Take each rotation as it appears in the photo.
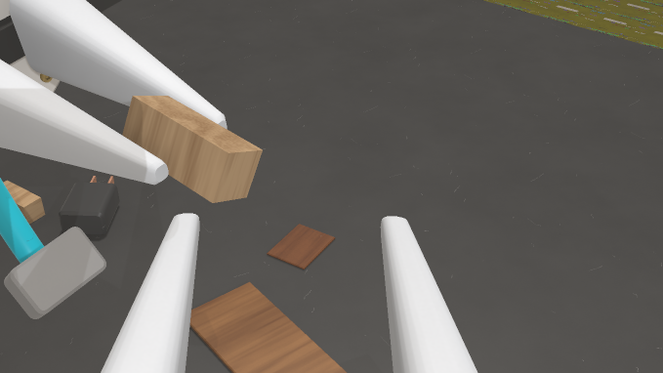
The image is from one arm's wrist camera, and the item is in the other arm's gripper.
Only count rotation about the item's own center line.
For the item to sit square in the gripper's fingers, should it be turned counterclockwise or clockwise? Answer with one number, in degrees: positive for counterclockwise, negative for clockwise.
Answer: 31
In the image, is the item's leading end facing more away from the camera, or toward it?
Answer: Toward
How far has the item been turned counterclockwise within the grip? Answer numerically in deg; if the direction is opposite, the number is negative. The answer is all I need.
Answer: -31
